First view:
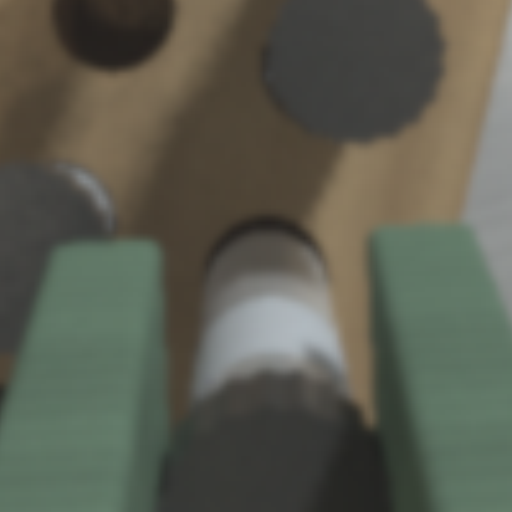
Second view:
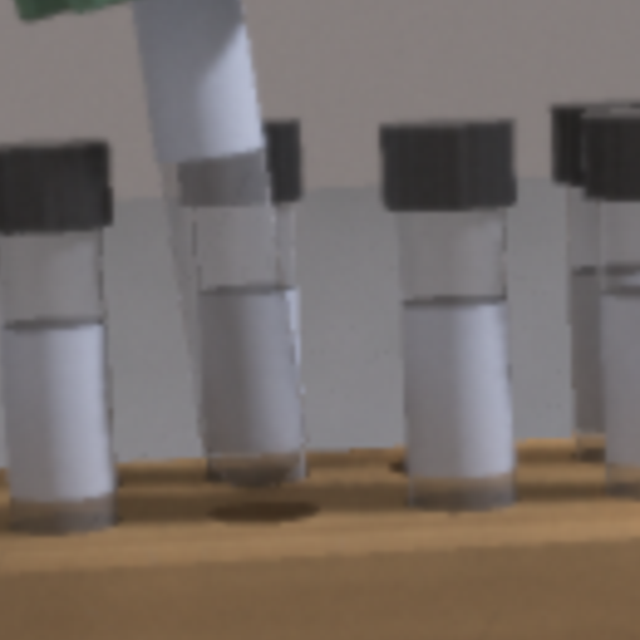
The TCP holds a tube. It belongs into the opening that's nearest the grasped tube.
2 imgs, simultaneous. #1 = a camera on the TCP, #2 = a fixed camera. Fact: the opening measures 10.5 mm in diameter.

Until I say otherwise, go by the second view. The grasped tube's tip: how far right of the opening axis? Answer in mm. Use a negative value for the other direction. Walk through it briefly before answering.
Tip at [261, 485], opening at [263, 512]
Gap along the axis ≈ 2.5 mm
Pushed straight in, it lands at [263, 512]
Its miss has a component of 0.5 px left
Scale that way ≈ 10.9 px/mm
Offset = 0.5 / 10.9 = 0.0 mm
=> 0.0
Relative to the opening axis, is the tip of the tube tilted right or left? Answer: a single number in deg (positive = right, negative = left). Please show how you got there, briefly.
Tip at [261, 485]
30 mm back along its center line: [211, 162]
If it were straight, that would be at [244, 159]
The difference has a component of 33.9 px left
At about 11.07 px/mm, that's 33.9 / 11.07 = 3.1 mm
Its tail end leans asin(3.1 / 30) = 6° that way, so its tip points right
=> +6
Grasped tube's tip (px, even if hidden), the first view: [265, 283]
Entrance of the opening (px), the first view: [266, 280]
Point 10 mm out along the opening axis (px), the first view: [271, 291]
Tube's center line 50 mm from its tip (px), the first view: [273, 458]
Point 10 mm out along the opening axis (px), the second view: [258, 405]
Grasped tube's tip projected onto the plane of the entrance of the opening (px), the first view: [264, 280]
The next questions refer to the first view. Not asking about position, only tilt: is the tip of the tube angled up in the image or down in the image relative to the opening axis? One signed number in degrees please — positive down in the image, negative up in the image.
-6
